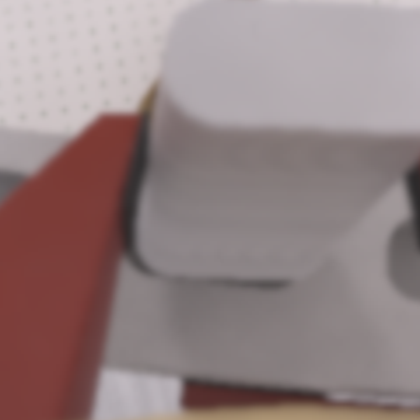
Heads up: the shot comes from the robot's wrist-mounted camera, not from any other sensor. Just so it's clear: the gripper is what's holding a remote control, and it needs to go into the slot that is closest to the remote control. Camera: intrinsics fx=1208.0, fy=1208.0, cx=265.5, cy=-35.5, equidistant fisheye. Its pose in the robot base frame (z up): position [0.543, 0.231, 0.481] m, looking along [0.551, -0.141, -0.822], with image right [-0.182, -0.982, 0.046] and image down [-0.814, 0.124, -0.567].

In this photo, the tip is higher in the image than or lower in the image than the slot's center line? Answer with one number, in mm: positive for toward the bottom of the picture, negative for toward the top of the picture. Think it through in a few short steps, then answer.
Tip at [231, 237], slot at [215, 238]
Gap along the axis ≈ 4.4 mm
Pushed straight in, it lands at [231, 241]
Its miss has a component of 2.8 px toward the bottom of the picture
Scale that way ≈ 5.57 px/mm
Offset = 2.8 / 5.57 = 0.5 mm
Answer: 0.5

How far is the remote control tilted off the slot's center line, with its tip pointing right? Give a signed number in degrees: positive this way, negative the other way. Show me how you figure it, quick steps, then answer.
Tip at [231, 237]
50 mm back along its center line: [270, 160]
If it were straight, that would be at [223, 173]
The difference has a component of 47.1 px right
At about 7.55 px/mm, that's 47.1 / 7.55 = 6.2 mm
Its tail end leans asin(6.2 / 50) = 7° that way, so its tip points left
Answer: -7

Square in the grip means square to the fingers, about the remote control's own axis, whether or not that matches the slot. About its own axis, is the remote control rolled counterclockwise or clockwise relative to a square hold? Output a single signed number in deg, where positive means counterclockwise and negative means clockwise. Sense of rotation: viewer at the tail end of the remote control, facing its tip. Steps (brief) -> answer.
Across its tip, its midline runs from [140, 233] to [320, 239]
Square in the fingers, that would run from [140, 233] to [320, 240]
So it's rolled about 0°
Answer: 0

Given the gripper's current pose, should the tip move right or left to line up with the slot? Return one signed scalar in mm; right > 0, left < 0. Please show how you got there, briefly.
Tip at [231, 237], slot at [215, 238]
Gap along the axis ≈ 4.4 mm
Pushed straight in, it lands at [231, 241]
Its miss has a component of 16.7 px right
Scale that way ≈ 5.7 px/mm
Offset = 16.7 / 5.7 = 2.9 mm
Answer: -2.9

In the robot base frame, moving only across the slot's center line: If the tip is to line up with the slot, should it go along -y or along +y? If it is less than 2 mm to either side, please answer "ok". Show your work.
Move right ≈ -2.9 mm, along [-0.18, -0.98, 0.04]
Move toward the bottom of the picture ≈ -0.5 mm, along [-0.96, 0.17, -0.21]
y: -2.9 × -0.98 + -0.5 × 0.17 = 2.8 mm
Answer: +y

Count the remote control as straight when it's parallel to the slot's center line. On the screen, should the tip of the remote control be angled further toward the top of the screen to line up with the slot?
Yes

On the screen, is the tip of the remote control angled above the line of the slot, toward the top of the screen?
No

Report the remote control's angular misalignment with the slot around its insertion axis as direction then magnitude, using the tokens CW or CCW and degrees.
CCW 5

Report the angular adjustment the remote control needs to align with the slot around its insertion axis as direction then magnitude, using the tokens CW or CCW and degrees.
CW 5

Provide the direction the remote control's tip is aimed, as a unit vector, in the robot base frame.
[0.18, 0.05, -0.98]

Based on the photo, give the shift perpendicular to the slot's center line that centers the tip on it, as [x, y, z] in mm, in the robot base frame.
[1.0, 2.8, 0.0]

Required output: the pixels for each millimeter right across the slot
5.7
